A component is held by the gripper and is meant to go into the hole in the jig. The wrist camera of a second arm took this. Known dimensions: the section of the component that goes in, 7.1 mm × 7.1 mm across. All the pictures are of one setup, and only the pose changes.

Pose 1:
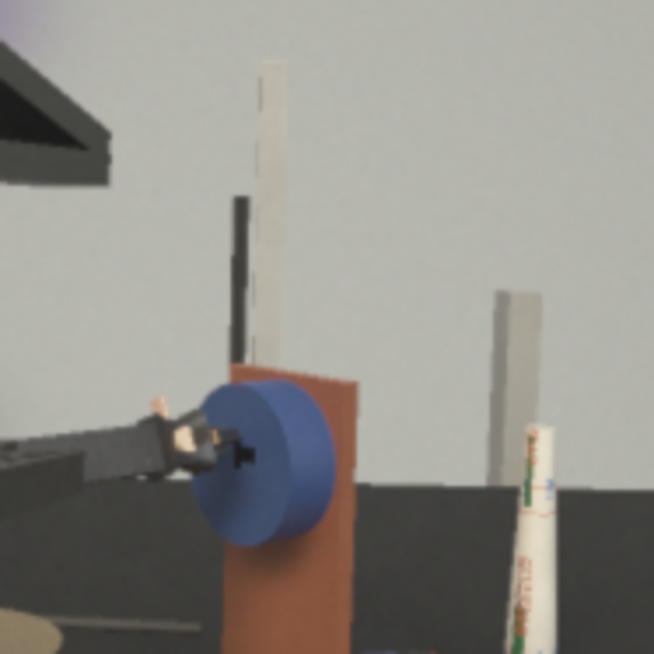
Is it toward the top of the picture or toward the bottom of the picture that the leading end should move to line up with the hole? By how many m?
0.004 m down
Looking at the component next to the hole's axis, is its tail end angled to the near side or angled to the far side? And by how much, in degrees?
4 deg to the near side
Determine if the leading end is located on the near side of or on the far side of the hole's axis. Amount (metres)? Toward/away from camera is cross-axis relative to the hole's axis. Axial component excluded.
0.001 m to the near side

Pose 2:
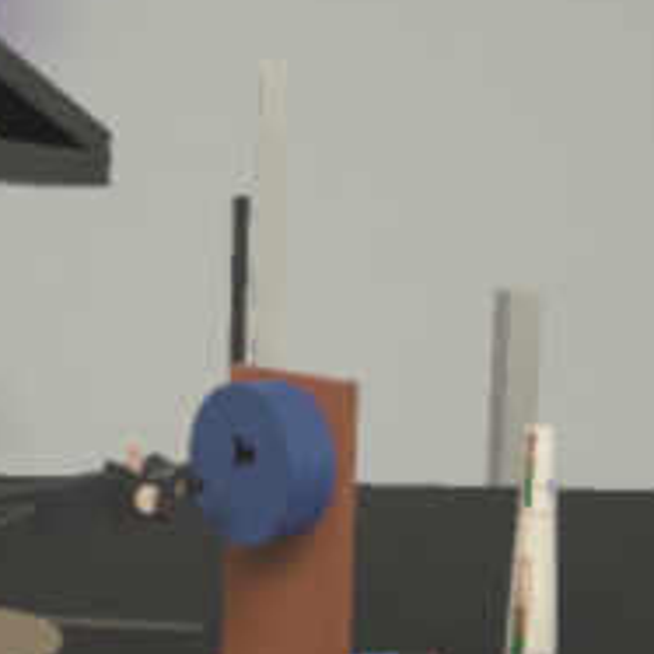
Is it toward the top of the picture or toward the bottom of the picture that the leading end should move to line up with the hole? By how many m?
0.005 m up
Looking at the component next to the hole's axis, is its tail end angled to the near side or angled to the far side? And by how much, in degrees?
2 deg to the near side
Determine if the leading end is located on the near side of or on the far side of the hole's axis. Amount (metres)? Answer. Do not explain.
0.001 m to the far side

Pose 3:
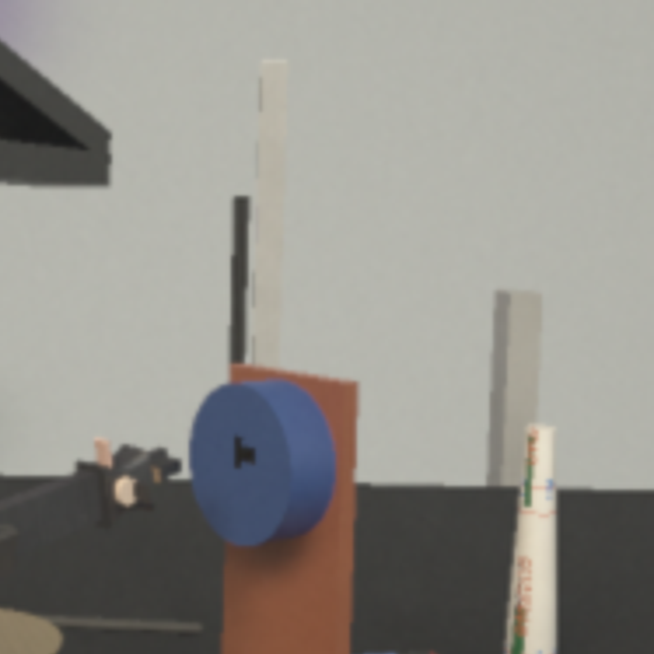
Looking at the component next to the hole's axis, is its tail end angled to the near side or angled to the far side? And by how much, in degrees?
3 deg to the near side
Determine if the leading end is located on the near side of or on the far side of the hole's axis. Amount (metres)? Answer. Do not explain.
0.002 m to the far side

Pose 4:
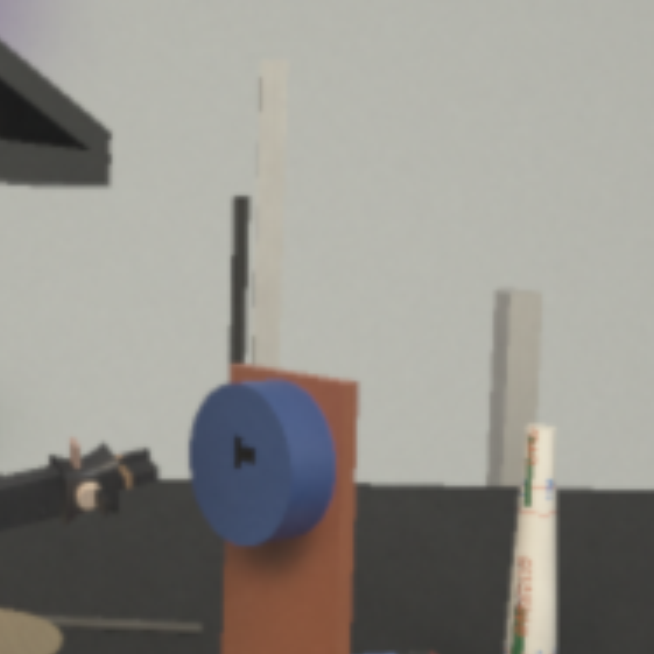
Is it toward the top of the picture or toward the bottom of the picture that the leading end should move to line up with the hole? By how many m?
0.000 m
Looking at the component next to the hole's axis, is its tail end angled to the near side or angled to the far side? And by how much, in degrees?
13 deg to the far side
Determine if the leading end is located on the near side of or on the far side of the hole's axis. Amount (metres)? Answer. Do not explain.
0.005 m to the far side

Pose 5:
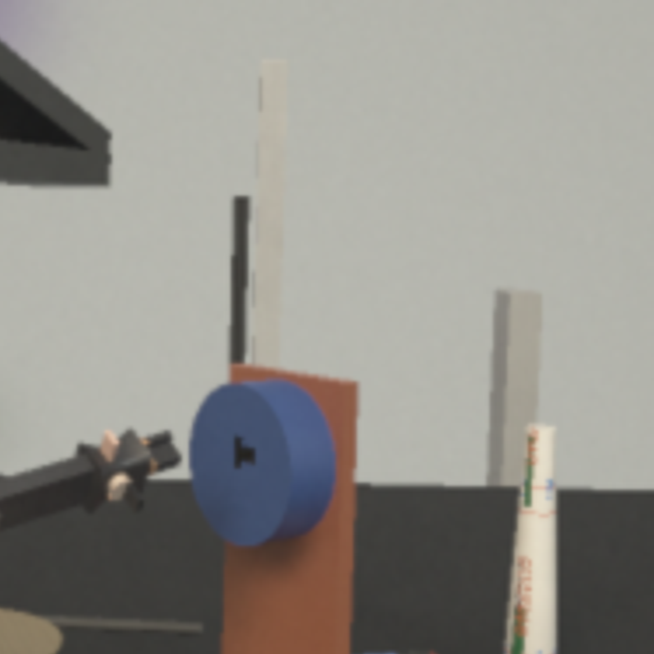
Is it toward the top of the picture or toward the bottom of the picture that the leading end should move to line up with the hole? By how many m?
0.003 m down
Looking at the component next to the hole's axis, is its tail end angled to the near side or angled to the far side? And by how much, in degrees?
3 deg to the far side
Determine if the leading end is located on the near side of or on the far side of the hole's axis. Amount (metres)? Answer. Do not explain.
0.004 m to the near side

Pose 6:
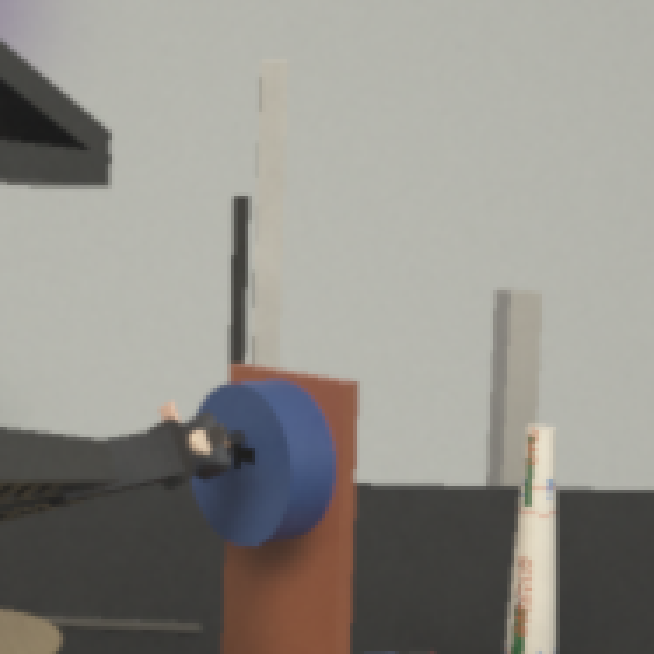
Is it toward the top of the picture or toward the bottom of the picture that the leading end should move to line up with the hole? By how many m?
0.004 m down
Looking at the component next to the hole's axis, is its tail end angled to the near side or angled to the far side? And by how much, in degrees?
12 deg to the near side
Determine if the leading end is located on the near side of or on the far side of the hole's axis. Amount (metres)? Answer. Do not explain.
0.001 m to the near side

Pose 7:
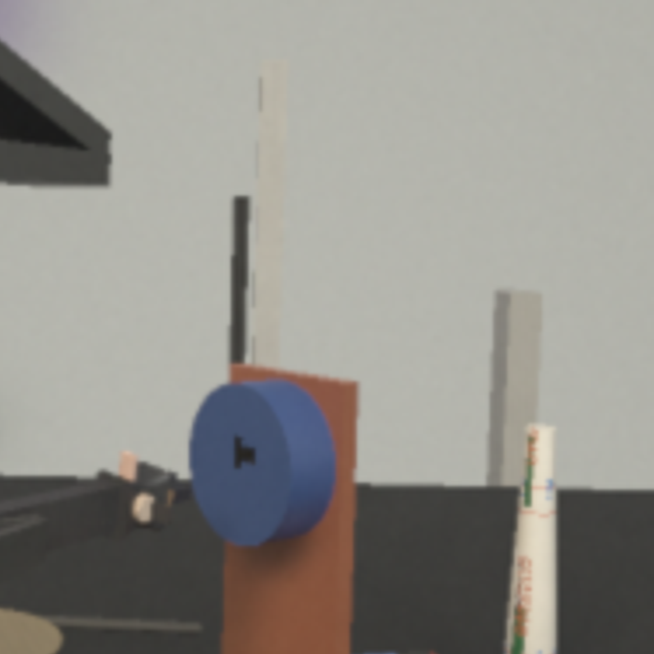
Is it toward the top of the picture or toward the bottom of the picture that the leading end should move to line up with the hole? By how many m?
0.006 m up
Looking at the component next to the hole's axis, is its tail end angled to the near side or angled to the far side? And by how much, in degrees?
12 deg to the near side
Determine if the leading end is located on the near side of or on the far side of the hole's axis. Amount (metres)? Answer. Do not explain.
0.002 m to the far side

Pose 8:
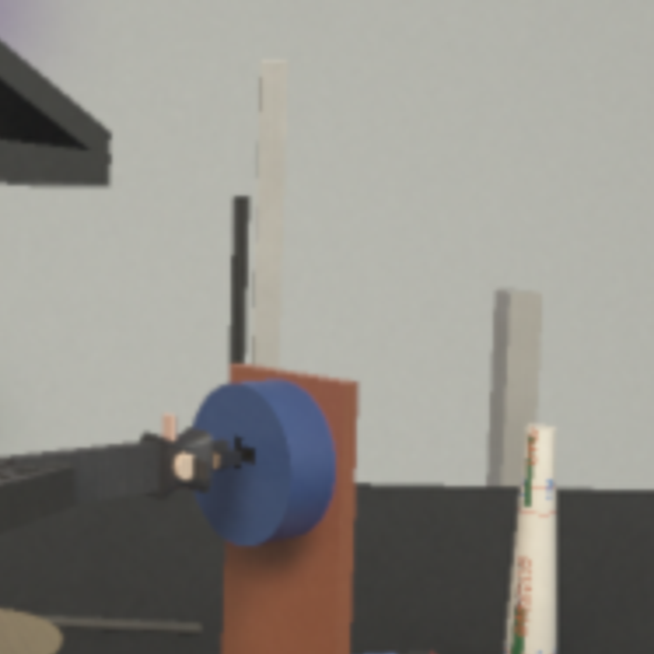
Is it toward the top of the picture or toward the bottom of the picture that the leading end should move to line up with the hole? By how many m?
0.000 m
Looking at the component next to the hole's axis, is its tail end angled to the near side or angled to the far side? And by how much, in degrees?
0 deg
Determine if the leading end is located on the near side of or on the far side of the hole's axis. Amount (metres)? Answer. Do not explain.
0.000 m
